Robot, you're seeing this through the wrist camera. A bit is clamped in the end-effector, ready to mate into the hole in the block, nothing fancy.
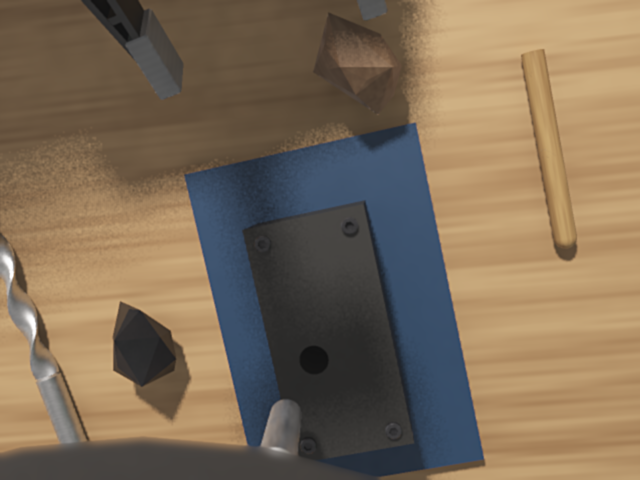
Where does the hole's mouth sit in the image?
[314, 360]

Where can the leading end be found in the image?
[286, 414]

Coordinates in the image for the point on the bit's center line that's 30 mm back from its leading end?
[279, 446]

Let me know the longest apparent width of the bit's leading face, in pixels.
25 px

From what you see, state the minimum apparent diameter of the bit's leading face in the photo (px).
25 px

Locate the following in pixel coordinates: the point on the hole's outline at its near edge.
[318, 346]

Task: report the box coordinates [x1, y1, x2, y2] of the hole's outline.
[299, 345, 328, 374]

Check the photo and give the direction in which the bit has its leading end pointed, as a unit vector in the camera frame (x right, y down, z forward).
[0.00, 0.00, 1.00]

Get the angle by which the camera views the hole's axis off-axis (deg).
17°

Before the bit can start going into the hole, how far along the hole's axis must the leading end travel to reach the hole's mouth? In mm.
16 mm

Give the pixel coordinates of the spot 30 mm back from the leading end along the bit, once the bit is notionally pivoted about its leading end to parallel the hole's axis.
[269, 458]

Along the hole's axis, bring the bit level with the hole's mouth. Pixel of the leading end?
[292, 395]

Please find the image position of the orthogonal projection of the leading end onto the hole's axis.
[308, 375]

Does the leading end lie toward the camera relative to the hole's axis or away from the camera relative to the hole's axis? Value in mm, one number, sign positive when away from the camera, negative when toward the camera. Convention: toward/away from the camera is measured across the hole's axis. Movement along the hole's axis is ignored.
13

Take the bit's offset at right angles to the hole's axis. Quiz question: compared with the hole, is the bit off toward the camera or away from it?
Away from it

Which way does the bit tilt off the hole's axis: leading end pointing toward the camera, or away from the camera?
away

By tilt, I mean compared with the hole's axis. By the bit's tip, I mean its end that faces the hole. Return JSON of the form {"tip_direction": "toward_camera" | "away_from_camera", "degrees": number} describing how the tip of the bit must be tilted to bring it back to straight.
{"tip_direction": "toward_camera", "degrees": 7}

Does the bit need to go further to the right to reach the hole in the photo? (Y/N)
Y

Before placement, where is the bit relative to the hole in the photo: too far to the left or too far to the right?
It's too far to the left.

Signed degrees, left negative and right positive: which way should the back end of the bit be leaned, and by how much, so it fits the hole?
-3°

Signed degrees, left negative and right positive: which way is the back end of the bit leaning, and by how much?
+3°
